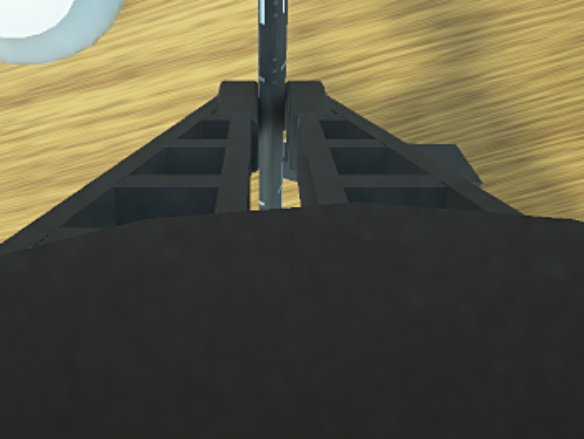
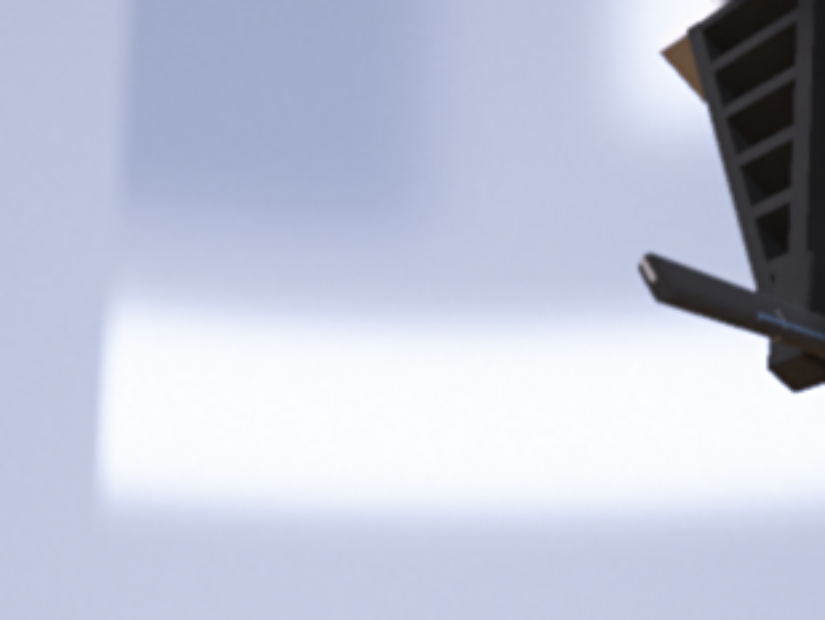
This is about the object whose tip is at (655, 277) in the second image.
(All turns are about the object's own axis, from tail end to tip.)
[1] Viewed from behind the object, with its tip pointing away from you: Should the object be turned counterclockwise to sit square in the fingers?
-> Yes

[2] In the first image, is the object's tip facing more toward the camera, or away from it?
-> Away

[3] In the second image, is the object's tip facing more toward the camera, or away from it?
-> Toward

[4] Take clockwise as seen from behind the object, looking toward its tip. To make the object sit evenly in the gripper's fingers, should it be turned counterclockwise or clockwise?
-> Counterclockwise

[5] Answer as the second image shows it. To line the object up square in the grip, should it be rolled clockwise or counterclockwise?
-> Clockwise

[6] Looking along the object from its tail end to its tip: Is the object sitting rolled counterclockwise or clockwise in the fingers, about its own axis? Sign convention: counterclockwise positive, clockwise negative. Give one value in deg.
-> -22
